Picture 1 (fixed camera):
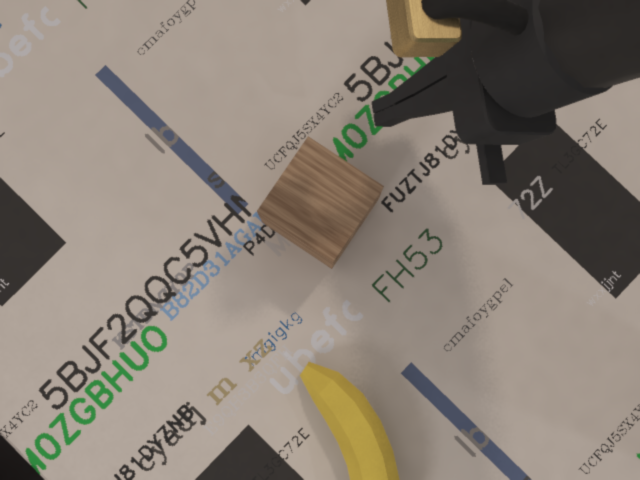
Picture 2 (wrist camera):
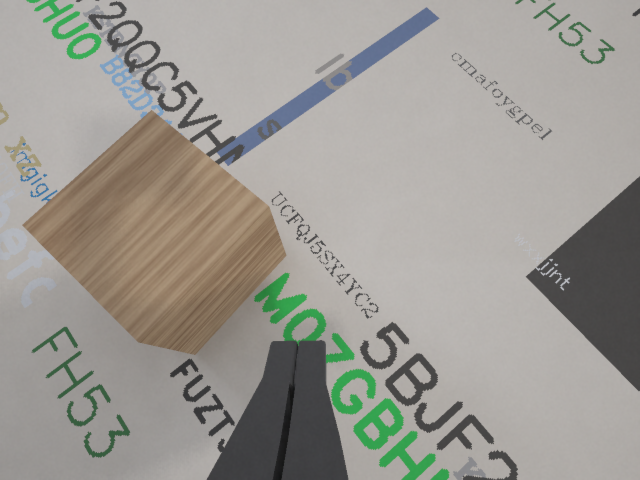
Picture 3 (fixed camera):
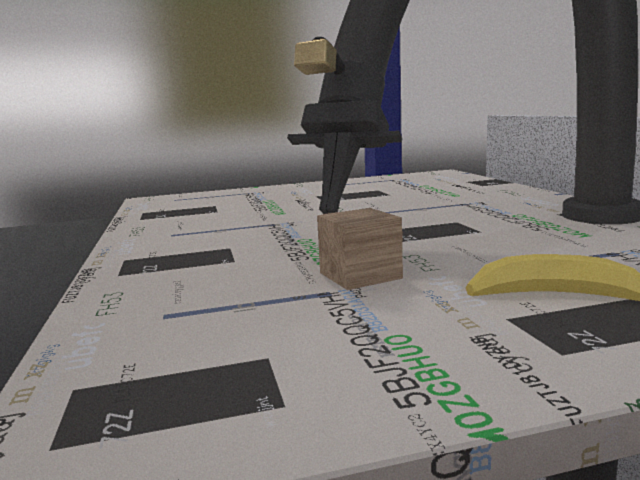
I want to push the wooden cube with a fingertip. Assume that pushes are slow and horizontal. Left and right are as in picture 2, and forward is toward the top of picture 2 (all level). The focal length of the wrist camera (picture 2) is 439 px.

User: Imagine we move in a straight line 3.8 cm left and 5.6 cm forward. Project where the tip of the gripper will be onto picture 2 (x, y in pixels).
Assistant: (190, 192)

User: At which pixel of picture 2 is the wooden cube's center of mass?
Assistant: (175, 242)

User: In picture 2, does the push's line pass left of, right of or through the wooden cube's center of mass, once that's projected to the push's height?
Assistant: Right of it

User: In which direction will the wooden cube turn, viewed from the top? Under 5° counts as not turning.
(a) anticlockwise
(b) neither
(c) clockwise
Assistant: a
